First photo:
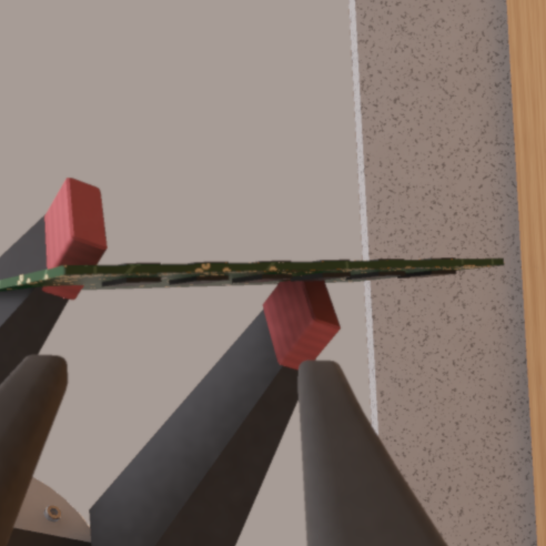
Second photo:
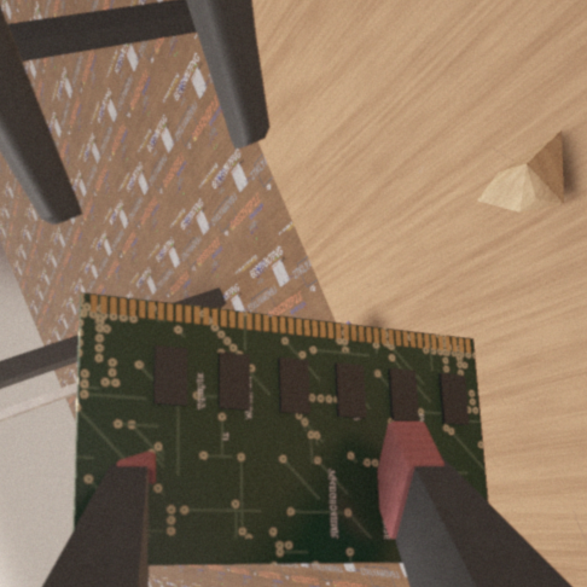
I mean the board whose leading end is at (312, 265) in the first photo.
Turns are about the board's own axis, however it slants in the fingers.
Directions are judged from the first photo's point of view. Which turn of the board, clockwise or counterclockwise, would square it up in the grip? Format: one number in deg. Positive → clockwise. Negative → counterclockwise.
18.5

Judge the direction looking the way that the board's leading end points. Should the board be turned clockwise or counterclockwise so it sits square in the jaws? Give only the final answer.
Counterclockwise

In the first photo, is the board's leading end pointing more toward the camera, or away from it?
Toward
